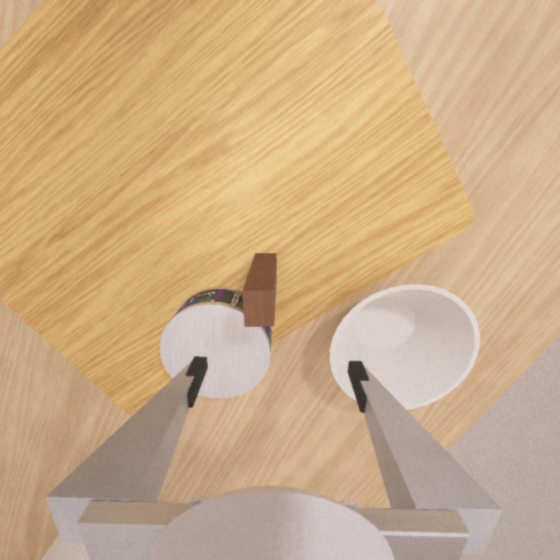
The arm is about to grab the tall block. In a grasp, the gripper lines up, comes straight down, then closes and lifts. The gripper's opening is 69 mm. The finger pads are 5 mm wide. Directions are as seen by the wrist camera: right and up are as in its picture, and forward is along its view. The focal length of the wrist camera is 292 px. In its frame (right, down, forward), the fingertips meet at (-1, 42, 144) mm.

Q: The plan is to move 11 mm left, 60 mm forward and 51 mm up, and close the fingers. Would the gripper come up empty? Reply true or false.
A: false
